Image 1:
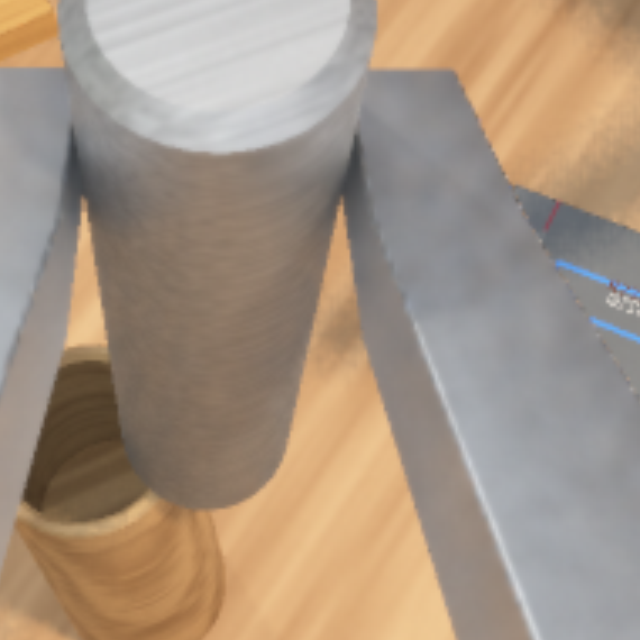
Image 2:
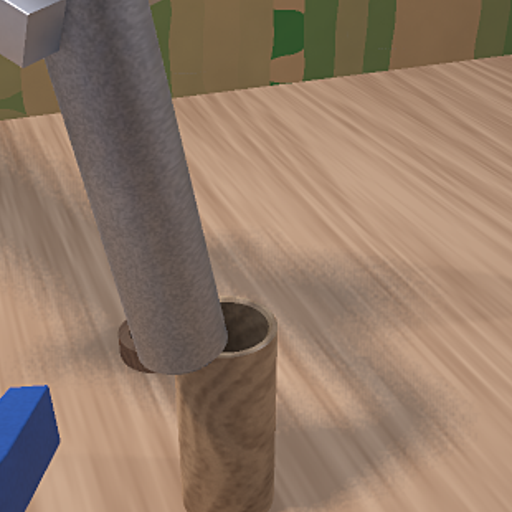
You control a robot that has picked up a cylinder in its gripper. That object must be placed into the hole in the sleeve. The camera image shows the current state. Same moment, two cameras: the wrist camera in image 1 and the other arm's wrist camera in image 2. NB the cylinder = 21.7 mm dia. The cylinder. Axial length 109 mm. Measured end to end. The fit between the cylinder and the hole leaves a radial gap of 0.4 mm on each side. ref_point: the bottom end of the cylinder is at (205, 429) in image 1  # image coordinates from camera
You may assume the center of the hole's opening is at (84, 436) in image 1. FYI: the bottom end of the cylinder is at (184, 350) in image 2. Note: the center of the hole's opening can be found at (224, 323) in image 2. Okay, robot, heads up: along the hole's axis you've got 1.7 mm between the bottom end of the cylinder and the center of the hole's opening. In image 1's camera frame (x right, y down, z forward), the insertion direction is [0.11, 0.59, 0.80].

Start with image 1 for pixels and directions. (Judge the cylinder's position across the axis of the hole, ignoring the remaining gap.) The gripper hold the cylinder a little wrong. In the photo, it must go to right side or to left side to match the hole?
Left side
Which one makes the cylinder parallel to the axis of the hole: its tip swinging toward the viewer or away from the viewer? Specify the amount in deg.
9 deg toward
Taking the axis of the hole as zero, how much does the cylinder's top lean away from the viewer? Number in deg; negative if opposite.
-9
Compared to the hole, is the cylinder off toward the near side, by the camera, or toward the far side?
Toward the near side, 5.6 mm.
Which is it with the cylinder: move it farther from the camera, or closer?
Move it farther from the camera, 5.6 mm.
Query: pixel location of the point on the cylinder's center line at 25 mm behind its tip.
(207, 371)
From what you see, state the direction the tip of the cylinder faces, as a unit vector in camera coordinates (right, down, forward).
[0.00, 0.48, 0.88]
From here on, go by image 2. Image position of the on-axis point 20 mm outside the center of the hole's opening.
(223, 256)
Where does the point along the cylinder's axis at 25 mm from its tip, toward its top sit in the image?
(160, 263)
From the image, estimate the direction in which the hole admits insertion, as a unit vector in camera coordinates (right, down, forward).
[0.00, 0.86, 0.52]
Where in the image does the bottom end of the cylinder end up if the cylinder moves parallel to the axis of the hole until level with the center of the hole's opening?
(185, 356)
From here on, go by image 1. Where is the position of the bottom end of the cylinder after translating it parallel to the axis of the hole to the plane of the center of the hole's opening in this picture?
(206, 434)
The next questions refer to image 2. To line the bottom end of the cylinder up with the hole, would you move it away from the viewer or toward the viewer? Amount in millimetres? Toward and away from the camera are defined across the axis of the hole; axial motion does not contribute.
12.8 mm away
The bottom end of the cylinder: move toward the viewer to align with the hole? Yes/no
No
